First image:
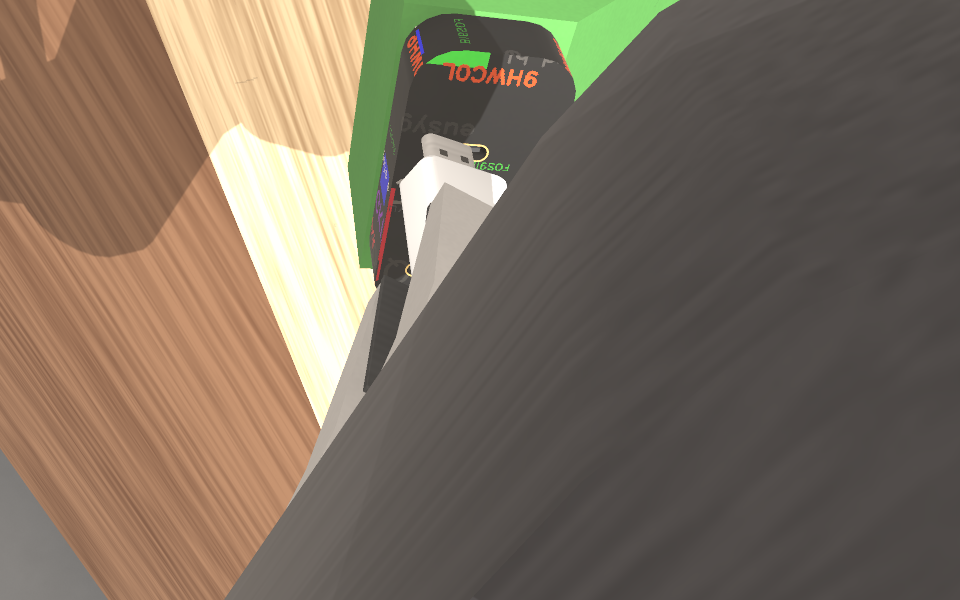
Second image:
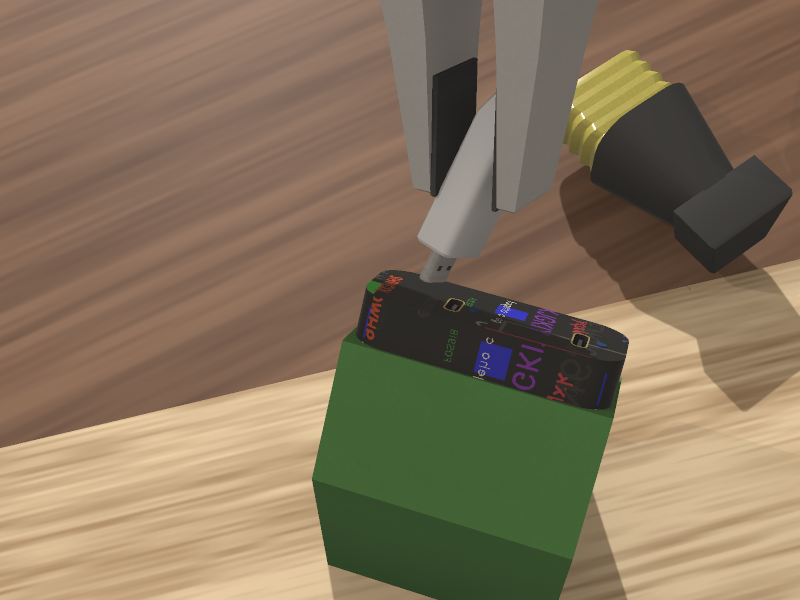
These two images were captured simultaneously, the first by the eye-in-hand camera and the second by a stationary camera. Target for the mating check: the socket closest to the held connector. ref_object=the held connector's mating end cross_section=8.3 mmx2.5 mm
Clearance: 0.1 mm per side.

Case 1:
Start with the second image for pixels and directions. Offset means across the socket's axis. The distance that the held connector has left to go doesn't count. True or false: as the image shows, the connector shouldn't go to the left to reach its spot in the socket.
True
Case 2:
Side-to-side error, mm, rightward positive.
-5.4 mm
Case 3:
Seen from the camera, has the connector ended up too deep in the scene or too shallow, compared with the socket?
Too shallow
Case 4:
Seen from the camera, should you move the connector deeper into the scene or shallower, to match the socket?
Deeper
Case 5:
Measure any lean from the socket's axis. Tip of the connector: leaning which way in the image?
Left
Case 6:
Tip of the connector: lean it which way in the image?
Right
